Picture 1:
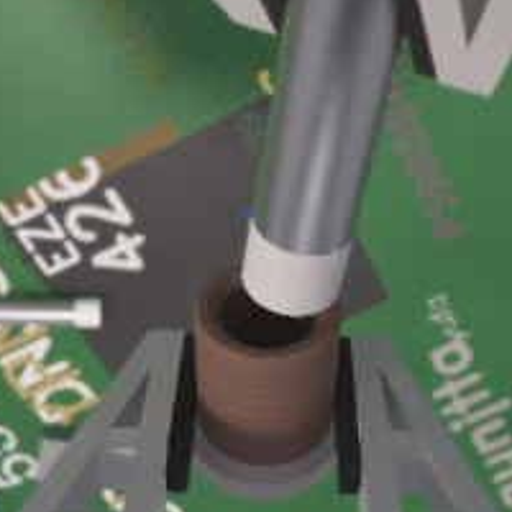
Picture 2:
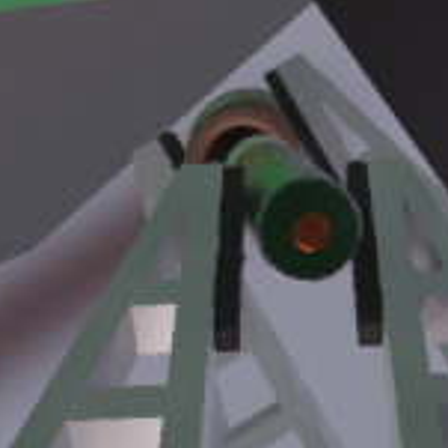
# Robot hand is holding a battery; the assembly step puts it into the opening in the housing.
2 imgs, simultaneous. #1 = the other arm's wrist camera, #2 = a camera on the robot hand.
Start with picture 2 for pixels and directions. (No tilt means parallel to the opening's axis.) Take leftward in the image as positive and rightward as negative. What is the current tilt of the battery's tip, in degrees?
8°
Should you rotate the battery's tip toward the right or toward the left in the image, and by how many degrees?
Toward the right, 8°
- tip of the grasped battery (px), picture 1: (290, 281)
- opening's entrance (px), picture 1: (268, 305)
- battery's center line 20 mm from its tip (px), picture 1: (322, 132)
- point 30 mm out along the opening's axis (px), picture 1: (274, 68)
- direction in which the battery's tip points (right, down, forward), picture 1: [-0.17, 0.74, 0.66]
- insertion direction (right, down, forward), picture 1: [-0.05, 0.79, 0.61]
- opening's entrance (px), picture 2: (242, 164)
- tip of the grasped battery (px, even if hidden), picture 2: (262, 172)
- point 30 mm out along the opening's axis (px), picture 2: (230, 197)
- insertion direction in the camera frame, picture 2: [-0.06, 0.01, 1.00]
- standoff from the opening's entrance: 5.4 mm
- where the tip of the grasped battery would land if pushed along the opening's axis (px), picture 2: (263, 167)
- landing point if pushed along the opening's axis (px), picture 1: (288, 317)
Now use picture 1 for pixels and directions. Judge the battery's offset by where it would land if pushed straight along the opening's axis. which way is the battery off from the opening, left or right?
right
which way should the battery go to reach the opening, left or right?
left
